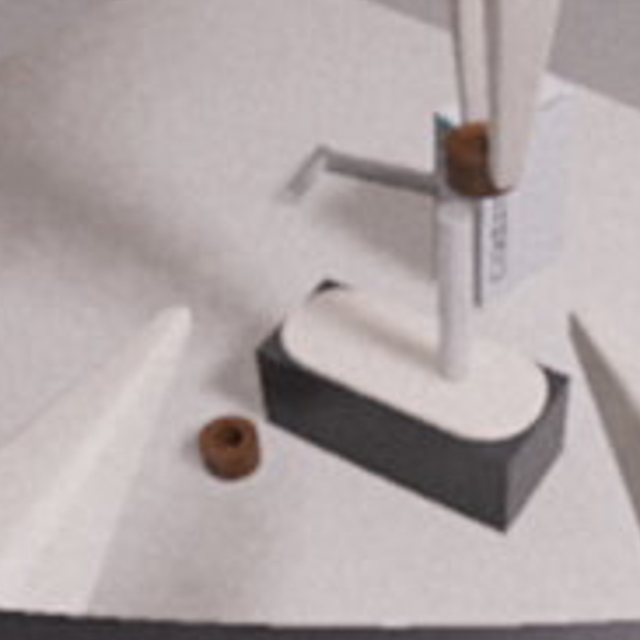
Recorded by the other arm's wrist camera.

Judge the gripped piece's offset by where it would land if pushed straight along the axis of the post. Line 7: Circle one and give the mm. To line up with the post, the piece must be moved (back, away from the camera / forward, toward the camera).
Forward, toward the camera, 2.0 mm
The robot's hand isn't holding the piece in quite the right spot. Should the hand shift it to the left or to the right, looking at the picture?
It should shift it to the left.
